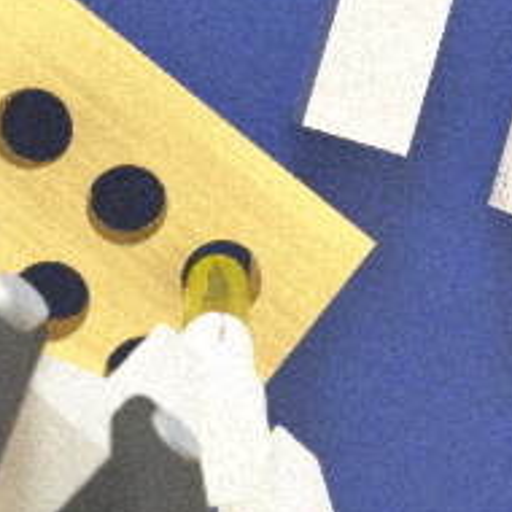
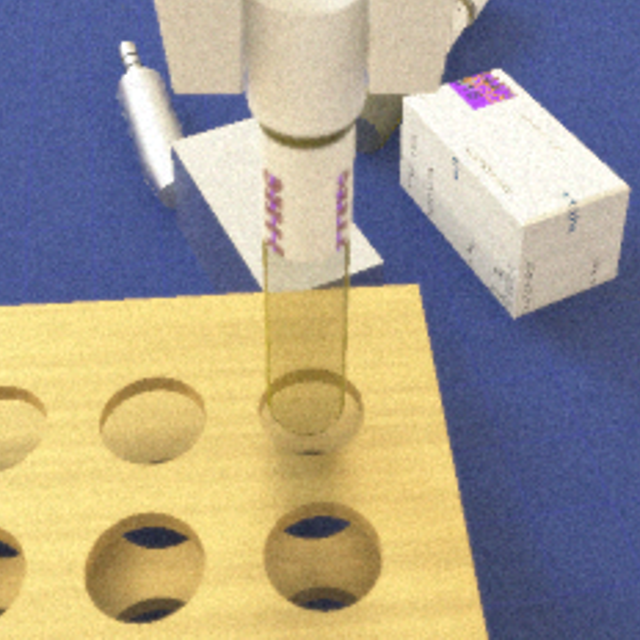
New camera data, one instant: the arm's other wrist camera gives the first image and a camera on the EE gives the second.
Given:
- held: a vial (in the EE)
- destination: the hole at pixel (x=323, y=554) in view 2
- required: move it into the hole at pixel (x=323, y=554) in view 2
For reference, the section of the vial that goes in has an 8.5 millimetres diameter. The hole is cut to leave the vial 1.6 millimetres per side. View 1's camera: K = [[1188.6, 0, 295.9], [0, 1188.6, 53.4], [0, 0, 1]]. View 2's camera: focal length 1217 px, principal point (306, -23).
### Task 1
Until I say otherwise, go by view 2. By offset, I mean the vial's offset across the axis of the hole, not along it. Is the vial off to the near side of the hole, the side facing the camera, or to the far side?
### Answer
far
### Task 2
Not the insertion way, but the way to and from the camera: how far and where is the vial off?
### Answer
16.8 mm too far from the camera
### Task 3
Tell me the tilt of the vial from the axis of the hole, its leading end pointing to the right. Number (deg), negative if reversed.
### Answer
-1
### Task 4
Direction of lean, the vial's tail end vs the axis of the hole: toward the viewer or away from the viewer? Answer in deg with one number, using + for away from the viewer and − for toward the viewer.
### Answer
-7
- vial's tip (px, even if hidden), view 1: (217, 282)
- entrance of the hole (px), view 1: (144, 377)
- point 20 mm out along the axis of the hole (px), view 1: (145, 418)
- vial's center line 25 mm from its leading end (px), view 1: (216, 338)
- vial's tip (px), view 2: (306, 404)
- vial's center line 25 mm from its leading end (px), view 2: (306, 252)
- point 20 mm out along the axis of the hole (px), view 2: (322, 416)
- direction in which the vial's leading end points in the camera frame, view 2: [0.00, 0.80, 0.60]
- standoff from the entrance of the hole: 1.5 mm
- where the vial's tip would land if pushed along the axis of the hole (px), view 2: (306, 413)
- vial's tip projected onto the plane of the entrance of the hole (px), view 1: (216, 280)
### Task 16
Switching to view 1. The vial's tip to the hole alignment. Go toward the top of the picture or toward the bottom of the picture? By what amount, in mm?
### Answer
13.5 mm down
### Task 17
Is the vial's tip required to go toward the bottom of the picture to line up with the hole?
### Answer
yes
